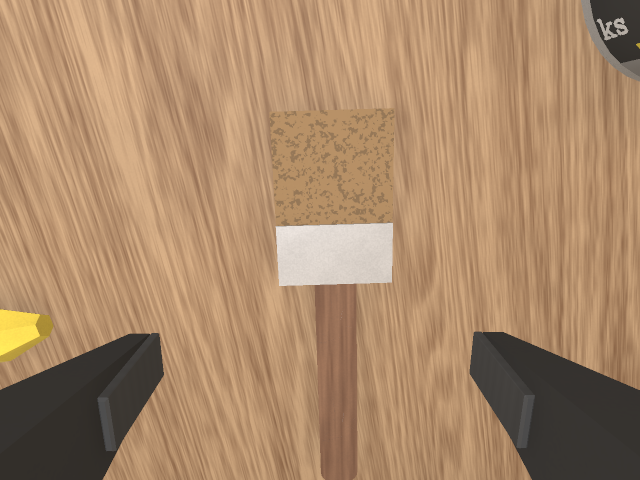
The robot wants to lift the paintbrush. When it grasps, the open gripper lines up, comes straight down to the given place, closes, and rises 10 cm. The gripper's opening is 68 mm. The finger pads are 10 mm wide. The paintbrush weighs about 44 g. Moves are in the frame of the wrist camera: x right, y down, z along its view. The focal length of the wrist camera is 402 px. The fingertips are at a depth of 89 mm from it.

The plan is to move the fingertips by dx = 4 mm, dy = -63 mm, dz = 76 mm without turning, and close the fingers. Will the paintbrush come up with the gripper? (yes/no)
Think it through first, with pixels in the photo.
Open fingertips: [245, 146] and [411, 146]
Their height above the table: 5 mm
Way in: clear.
The fingers overlap it by 7 mm from their tips.
Width at the pads: 48 mm
Once gripped, the pads press on it head-on.
Weight: about 44 g
Center of mass: [334, 275], 56 mm horizontally from the middle of where it's gripped
The pads can hold that.
Answer: yes
